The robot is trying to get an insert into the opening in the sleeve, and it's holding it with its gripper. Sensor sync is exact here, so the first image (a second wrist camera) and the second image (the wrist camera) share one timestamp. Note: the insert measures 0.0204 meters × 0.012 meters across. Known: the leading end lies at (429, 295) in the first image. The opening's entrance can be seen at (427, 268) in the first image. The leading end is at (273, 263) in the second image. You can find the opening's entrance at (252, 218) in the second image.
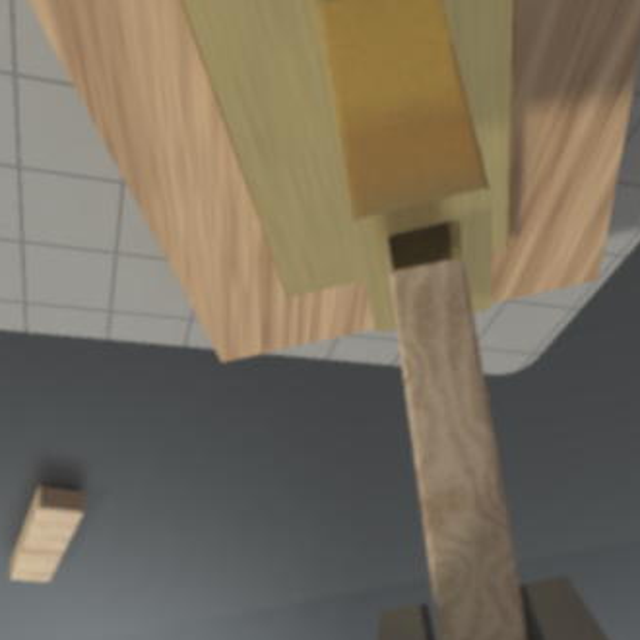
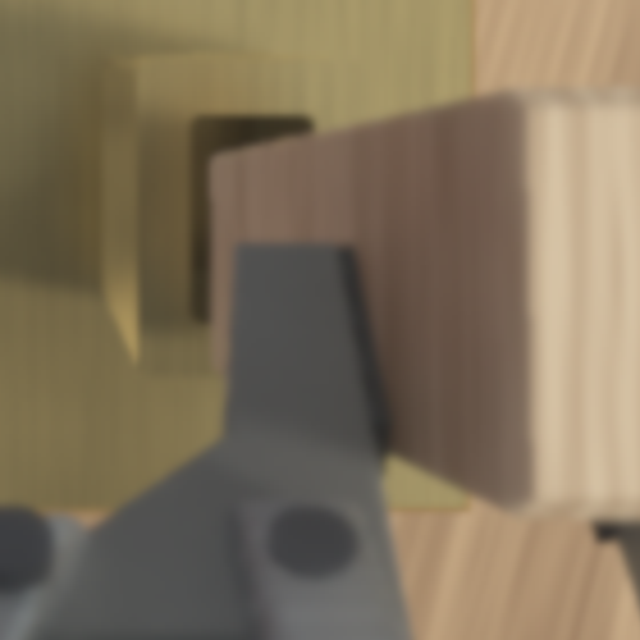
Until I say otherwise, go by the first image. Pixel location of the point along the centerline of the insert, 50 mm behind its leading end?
(471, 576)
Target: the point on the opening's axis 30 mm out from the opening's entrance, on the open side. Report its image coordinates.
(456, 410)
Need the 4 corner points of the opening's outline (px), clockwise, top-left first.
(387, 235), (459, 218), (463, 297), (399, 312)
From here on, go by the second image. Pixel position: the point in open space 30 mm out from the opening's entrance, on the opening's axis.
(303, 254)
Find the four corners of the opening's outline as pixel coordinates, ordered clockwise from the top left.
(190, 113), (315, 113), (313, 323), (189, 323)
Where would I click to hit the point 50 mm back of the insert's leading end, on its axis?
(413, 278)
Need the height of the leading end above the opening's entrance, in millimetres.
8.6 mm
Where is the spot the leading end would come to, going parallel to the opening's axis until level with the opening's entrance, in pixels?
(260, 252)
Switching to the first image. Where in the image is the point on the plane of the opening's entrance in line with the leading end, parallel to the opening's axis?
(421, 256)
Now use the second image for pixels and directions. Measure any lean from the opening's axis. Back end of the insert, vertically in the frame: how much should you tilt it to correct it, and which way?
6°, down
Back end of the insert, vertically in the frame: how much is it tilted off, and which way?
6°, up
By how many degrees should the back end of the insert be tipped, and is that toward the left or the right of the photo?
2°, toward the left.
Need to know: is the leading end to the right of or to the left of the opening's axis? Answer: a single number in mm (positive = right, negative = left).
0.8
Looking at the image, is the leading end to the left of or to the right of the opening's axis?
right
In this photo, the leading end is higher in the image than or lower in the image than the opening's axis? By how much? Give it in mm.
lower, 3.3 mm
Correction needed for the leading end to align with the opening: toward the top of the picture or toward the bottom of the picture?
up
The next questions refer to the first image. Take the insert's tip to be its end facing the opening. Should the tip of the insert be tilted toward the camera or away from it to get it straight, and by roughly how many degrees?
Away from the camera, 6°
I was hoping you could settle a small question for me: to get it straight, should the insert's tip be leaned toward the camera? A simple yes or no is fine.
No
